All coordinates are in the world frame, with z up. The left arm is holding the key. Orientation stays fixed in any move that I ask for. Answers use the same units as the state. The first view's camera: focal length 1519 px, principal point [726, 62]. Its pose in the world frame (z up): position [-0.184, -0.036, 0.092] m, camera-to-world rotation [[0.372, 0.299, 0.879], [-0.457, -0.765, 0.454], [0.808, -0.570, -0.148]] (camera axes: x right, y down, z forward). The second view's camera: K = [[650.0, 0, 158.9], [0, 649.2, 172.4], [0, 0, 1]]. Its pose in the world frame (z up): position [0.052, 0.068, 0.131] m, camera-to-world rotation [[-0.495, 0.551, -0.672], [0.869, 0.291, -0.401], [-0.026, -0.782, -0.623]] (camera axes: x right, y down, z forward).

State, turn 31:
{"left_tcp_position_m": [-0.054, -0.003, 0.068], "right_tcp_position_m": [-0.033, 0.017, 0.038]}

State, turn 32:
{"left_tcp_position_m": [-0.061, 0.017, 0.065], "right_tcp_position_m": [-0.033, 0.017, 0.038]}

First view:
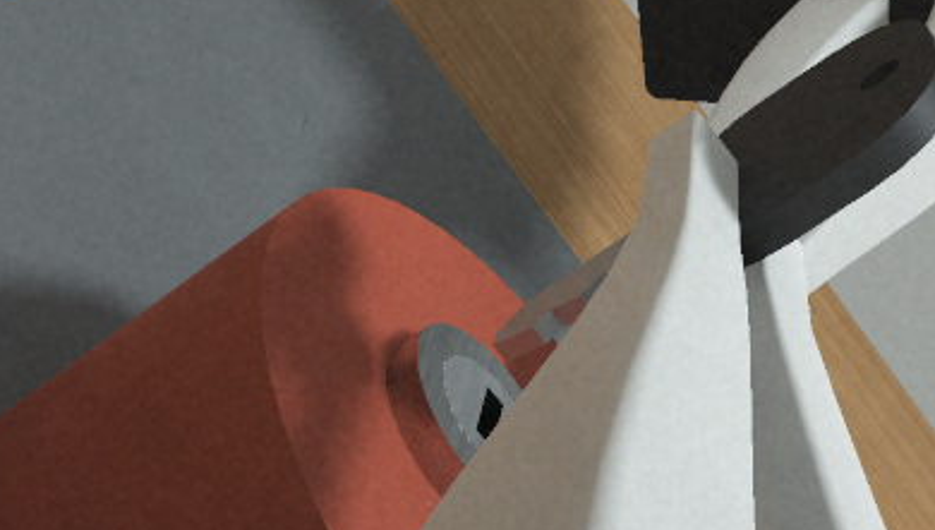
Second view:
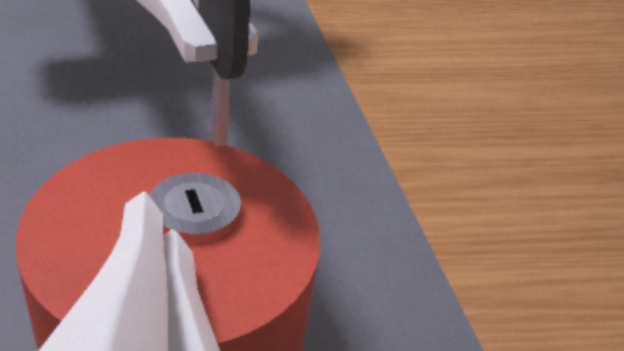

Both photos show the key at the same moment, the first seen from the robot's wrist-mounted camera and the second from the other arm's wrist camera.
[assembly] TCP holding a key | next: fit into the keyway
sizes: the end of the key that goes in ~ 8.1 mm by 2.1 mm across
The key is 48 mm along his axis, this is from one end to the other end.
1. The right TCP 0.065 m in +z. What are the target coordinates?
[-0.033, 0.017, 0.103]
